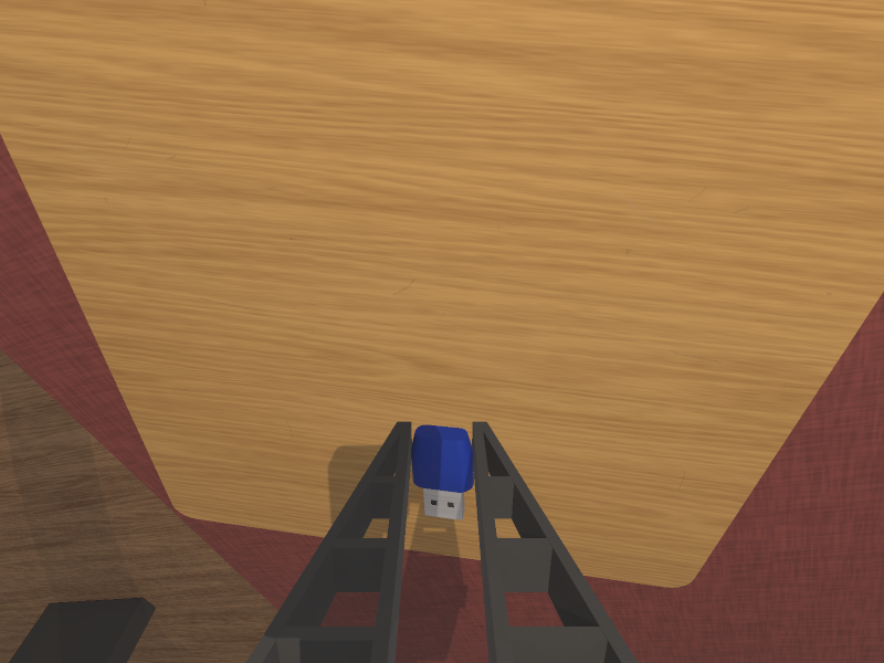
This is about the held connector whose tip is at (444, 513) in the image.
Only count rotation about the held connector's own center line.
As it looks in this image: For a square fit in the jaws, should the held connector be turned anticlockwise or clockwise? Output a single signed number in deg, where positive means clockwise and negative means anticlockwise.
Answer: -13.9

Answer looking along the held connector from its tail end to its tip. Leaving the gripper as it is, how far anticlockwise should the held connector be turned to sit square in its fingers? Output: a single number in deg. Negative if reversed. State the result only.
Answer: +13.9
